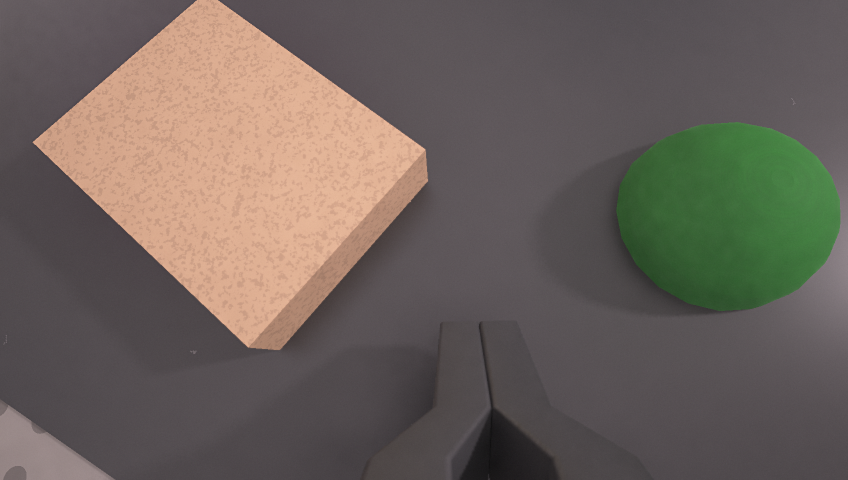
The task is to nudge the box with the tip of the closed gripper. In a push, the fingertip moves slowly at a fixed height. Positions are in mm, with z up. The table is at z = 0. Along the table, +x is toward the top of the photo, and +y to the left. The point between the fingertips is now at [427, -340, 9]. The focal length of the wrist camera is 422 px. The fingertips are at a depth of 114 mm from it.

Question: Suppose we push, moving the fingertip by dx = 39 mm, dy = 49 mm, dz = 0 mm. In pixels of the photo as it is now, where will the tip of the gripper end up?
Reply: [310, 221]

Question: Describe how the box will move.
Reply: It slides along with almost no turn.
